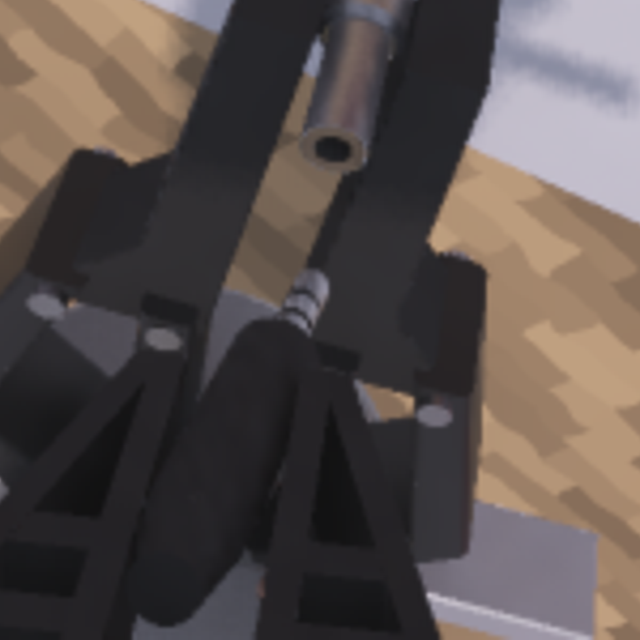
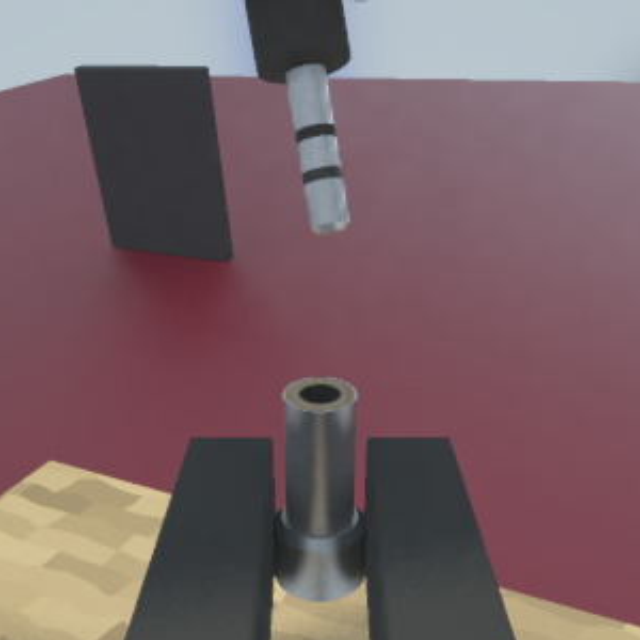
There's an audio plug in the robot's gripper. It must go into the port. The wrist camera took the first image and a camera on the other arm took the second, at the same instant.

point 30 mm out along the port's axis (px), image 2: (319, 55)
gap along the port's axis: 16.0 mm

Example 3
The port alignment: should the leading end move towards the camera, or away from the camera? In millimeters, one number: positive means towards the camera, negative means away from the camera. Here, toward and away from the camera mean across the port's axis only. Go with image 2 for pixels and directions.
0.4
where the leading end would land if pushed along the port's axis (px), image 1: (343, 149)
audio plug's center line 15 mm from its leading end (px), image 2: (302, 53)
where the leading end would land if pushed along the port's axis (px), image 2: (330, 392)
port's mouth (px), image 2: (319, 394)

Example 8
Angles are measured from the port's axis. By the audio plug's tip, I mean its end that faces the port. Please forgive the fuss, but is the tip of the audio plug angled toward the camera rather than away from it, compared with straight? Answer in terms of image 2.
Yes

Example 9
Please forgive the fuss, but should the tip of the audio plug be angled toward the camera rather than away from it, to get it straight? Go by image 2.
No

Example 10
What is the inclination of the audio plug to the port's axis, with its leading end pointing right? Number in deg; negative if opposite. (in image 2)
10

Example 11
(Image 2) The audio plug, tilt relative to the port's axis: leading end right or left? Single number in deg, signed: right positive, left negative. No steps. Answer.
10
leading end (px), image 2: (331, 232)
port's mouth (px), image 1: (333, 149)
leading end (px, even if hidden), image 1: (312, 284)
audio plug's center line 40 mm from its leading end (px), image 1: (176, 562)

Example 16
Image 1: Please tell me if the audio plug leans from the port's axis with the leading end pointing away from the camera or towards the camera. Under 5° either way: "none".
away
